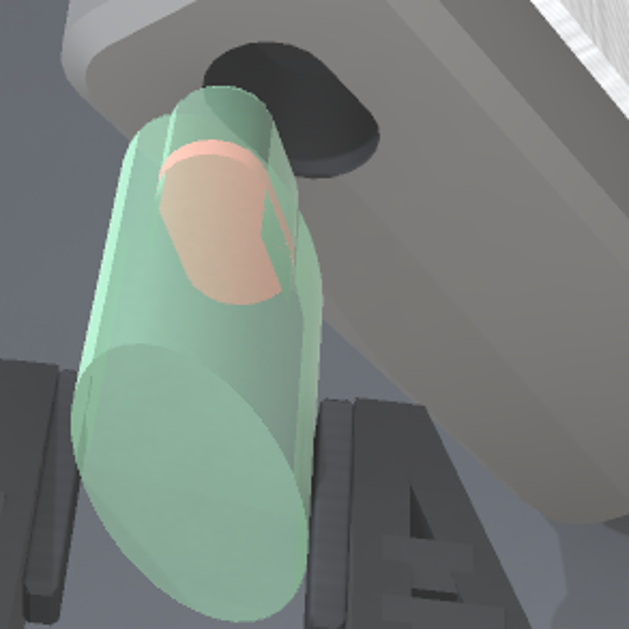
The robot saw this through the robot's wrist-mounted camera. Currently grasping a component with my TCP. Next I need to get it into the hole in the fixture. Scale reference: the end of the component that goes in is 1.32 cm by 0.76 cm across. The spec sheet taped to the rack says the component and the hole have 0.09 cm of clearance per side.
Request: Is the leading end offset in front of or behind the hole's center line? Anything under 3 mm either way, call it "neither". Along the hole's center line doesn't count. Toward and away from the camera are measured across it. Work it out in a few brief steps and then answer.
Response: Leading end at (234, 156), hole at (291, 112)
Gap along the axis ≈ 2.4 mm
Pushed straight in, it lands at (236, 132)
Its miss has a component of 23.2 px away from the viewer
Scale that way ≈ 9.51 px/mm
Offset = 23.2 / 9.51 = 2.4 mm
Final answer: neither

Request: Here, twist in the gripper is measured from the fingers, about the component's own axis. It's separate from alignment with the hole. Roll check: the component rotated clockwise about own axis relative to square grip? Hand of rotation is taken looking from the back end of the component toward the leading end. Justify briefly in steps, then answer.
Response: Across its leading end, its midline runs from (187, 167) to (282, 146)
Square in the fingers, that would run from (185, 151) to (284, 162)
So it's rolled about 23° anticlockwise
Final answer: No

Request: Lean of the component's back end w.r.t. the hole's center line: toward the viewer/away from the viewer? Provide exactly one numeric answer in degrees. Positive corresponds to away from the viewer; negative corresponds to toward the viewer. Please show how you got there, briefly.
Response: If it were straight, the component would be seen about 48° from end-on
It's seen about 36° from end-on
Its back end leans 48 - 36 = 12° toward the viewer, so its leading end points away from the viewer
Final answer: -12

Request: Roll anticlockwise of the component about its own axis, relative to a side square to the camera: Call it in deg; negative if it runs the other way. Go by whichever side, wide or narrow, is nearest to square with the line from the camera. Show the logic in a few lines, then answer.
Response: Across its leading end, its midline runs from (187, 167) to (282, 146)
Square to the camera, that would run from (185, 150) to (284, 163)
So it's rolled about 24° anticlockwise
Final answer: +24

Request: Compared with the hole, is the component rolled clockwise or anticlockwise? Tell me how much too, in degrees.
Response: 18 deg clockwise

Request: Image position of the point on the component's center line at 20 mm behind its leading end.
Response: (210, 343)

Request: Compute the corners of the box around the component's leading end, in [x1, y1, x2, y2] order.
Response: [173, 86, 295, 224]

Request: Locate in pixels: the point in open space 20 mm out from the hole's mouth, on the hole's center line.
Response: (279, 336)

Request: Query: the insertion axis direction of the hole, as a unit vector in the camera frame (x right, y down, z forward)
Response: [0.09, -0.74, 0.67]

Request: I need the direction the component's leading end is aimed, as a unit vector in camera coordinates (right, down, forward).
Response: [0.11, -0.59, 0.80]

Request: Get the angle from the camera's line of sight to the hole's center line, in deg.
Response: 46

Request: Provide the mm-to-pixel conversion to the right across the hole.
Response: 14.0

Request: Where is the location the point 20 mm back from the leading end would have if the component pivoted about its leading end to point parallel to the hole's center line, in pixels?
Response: (216, 385)
